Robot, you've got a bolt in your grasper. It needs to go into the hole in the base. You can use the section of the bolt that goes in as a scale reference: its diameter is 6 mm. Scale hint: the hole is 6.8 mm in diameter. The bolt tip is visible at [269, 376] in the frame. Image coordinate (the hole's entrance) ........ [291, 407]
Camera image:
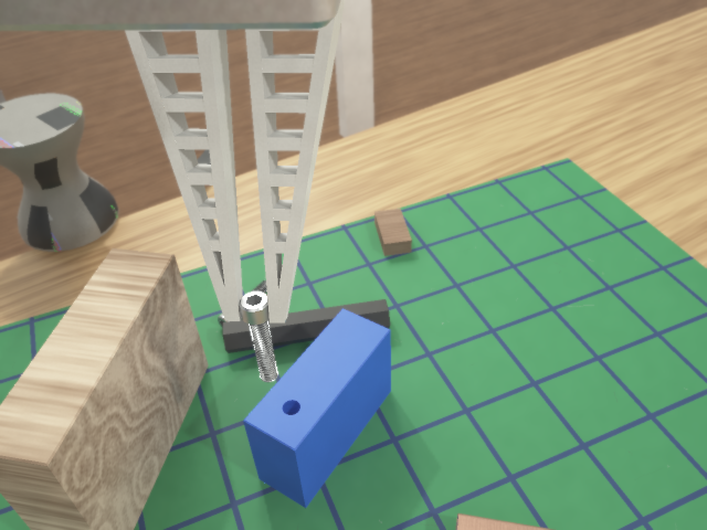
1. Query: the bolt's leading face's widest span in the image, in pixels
17
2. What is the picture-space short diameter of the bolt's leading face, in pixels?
13
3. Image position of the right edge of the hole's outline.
[300, 405]
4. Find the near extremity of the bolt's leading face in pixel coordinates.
[270, 382]
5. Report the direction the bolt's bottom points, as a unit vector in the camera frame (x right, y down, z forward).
[0.06, 0.79, 0.61]
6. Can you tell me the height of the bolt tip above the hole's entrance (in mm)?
26.8
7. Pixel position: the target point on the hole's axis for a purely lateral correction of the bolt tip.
[283, 361]
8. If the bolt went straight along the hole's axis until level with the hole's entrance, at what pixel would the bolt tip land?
[278, 421]
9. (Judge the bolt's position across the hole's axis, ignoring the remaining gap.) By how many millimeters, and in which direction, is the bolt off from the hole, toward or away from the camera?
5.0 mm toward the camera
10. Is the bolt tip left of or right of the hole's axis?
Left
